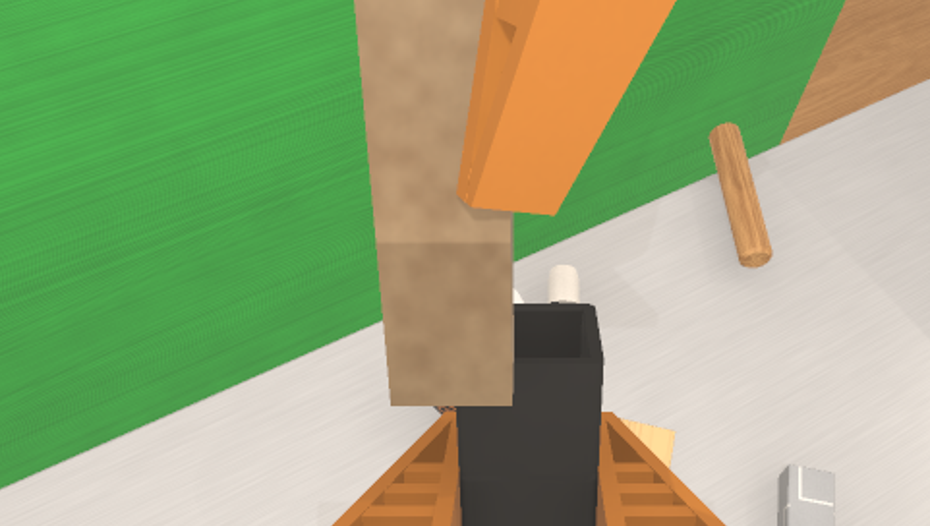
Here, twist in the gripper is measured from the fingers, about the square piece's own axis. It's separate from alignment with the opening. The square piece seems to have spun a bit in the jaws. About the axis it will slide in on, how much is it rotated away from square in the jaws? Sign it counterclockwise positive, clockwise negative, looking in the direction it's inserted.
-25.6°
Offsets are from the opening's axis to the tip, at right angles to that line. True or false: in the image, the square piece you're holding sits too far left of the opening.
True
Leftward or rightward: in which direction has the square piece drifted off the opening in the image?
Leftward
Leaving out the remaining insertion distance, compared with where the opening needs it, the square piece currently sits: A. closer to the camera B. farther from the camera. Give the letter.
A
